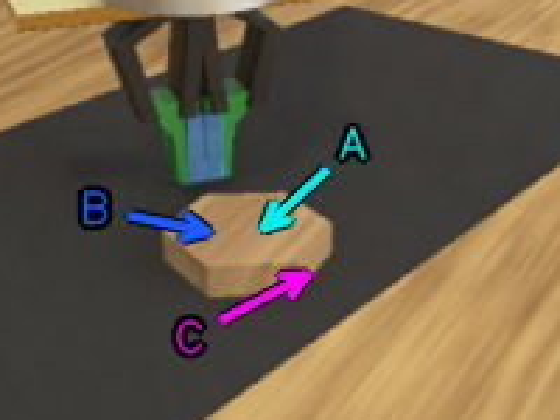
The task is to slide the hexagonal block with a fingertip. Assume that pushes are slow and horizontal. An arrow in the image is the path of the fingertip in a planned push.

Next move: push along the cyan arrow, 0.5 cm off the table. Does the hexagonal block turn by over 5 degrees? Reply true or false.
false
